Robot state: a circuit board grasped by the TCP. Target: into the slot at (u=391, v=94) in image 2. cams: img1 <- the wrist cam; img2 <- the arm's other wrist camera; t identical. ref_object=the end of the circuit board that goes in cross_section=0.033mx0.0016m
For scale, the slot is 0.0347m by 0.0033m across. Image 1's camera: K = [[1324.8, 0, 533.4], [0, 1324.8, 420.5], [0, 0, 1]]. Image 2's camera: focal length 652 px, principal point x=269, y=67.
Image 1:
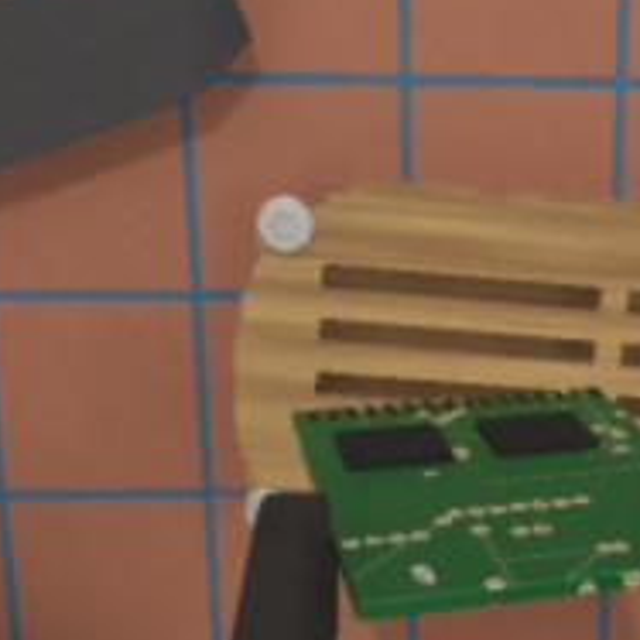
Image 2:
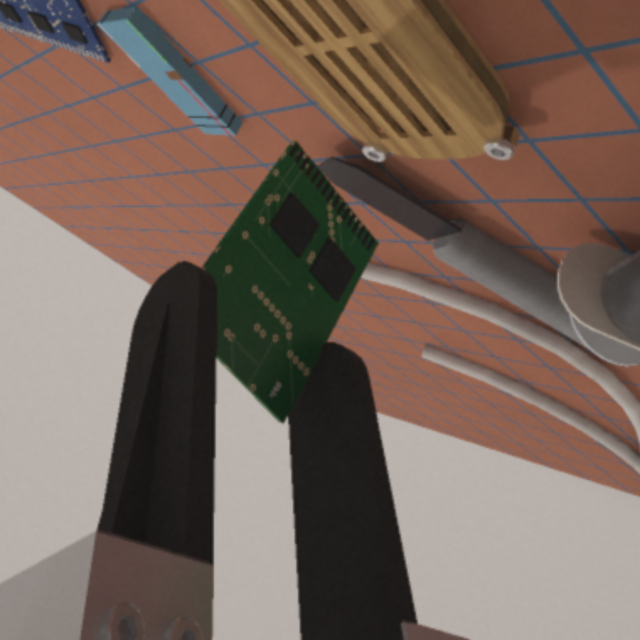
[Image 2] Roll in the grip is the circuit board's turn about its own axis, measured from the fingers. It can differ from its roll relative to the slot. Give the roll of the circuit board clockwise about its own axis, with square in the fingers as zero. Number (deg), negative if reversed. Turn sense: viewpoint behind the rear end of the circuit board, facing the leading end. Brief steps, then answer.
Across its leading end, its midline runs from x=294, y=140 to x=376, y=242
Square in the fingers, that would run from x=293, y=140 to x=377, y=242
So it's rolled about 0°
Answer: 0

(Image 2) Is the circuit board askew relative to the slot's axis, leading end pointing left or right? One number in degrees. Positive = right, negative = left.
+7

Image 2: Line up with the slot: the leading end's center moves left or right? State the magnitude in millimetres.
Right, 2.9 mm

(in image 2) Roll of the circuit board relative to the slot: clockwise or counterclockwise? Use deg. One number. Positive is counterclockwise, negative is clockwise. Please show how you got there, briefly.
Across its leading end, its midline runs from x=294, y=140 to x=376, y=242
Matched to the slot, that would run from x=299, y=139 to x=370, y=242
So it's rolled about 6° counterclockwise
Answer: +6

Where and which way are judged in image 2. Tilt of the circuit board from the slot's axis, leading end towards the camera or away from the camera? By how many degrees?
Away, 9°

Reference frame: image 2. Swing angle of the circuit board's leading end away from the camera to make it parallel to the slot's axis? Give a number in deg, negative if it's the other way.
-9

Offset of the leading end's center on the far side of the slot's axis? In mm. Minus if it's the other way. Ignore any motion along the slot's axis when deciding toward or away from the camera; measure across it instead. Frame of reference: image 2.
+5.5

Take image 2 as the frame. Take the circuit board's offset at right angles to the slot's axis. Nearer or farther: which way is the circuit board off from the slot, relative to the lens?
Farther

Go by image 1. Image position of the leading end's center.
x=448, y=405

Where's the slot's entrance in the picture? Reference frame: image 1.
x=454, y=394

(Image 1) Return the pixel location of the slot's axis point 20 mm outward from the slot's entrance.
x=458, y=441

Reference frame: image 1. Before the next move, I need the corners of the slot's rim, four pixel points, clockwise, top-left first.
x=316, y=370, x=590, y=392, x=587, y=417, x=314, y=396

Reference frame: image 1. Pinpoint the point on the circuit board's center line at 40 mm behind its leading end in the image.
x=558, y=561

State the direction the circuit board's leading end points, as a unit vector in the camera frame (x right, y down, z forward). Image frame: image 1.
[-0.27, -0.32, 0.91]

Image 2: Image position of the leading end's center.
x=336, y=192

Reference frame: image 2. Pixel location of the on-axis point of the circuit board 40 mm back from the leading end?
x=242, y=347

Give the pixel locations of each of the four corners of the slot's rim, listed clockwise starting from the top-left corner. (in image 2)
x=345, y=48, x=356, y=46, x=433, y=136, x=422, y=137

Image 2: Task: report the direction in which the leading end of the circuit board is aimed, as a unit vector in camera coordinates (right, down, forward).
[0.51, -0.62, 0.60]

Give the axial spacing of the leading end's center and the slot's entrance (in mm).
26.5 mm

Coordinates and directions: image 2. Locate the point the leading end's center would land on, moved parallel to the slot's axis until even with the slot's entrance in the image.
x=375, y=100

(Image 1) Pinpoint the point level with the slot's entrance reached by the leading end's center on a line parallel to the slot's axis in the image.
x=444, y=347

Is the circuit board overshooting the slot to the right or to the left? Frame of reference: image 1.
left
